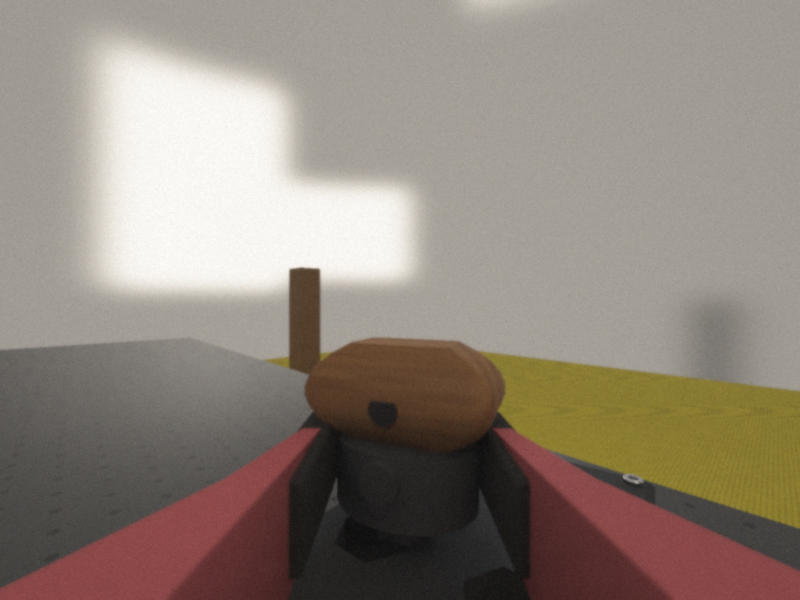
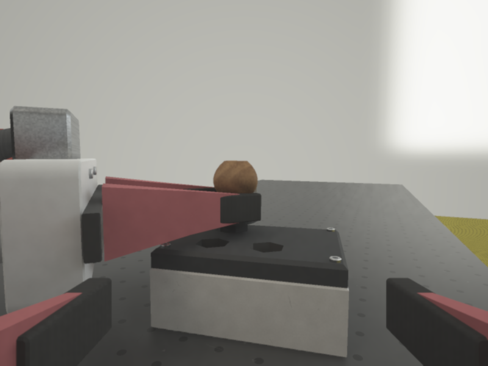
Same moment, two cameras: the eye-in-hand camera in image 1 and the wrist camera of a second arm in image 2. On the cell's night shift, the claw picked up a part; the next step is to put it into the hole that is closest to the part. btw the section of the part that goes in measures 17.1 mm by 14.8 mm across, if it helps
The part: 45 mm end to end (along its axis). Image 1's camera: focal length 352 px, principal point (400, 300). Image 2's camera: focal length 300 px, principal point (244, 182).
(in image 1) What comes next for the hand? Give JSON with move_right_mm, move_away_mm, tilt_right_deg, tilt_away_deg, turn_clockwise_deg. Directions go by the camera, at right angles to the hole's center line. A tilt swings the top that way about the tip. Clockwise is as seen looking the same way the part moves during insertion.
{"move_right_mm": -7.6, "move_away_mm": -1.3, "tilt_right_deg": 0, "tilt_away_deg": 0, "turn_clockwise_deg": 14}
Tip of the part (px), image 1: (405, 524)
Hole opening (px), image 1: (374, 532)
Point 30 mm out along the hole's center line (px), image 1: (374, 409)
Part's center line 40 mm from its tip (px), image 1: (405, 362)
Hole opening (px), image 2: (229, 229)
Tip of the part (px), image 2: (236, 229)
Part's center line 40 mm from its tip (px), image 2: (236, 168)
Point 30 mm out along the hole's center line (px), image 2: (229, 184)
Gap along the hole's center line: 1.2 mm
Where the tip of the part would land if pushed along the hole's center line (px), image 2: (236, 231)
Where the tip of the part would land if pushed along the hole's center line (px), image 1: (405, 528)
